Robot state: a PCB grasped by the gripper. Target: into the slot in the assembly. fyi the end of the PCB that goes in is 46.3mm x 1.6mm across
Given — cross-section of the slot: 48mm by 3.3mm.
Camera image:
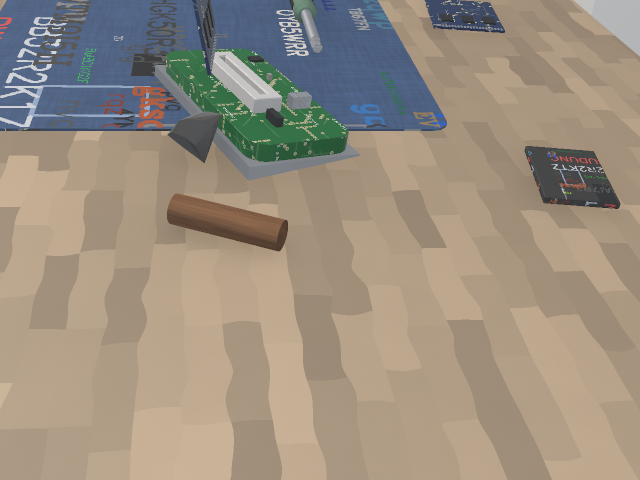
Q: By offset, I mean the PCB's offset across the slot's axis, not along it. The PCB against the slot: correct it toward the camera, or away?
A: away
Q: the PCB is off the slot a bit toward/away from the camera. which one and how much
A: toward, 5.5 mm
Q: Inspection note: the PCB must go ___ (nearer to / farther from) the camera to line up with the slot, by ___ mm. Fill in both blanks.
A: Farther from, 5.5 mm
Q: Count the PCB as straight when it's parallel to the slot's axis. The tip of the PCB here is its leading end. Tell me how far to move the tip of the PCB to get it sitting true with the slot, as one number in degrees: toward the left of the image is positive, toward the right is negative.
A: 15°
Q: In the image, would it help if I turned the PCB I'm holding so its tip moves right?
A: No
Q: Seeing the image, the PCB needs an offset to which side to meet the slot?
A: The right
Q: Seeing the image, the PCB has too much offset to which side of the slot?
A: The left
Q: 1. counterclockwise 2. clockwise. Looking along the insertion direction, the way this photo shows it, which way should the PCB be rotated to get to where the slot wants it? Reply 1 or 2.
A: 1
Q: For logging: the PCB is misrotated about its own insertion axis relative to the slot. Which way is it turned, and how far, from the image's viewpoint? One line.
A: clockwise 27 degrees
